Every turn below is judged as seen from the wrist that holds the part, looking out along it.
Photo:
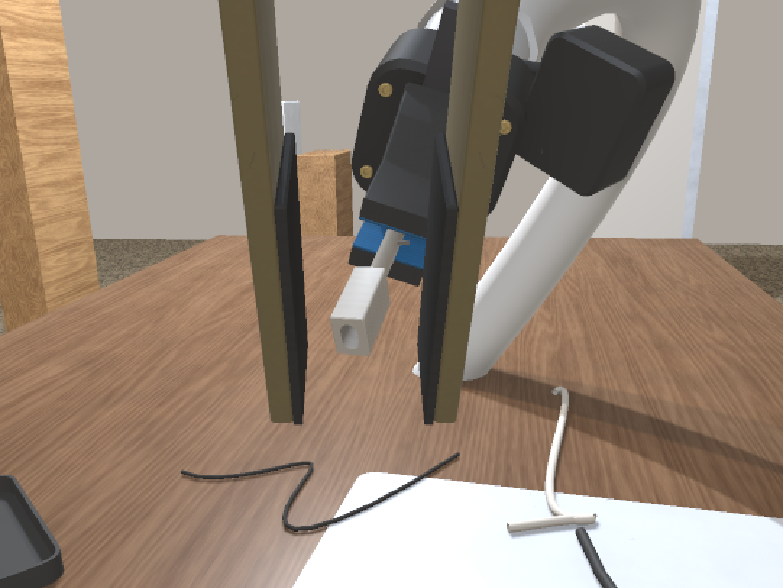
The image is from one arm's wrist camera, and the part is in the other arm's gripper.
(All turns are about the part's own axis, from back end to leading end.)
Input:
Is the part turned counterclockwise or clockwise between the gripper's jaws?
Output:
clockwise
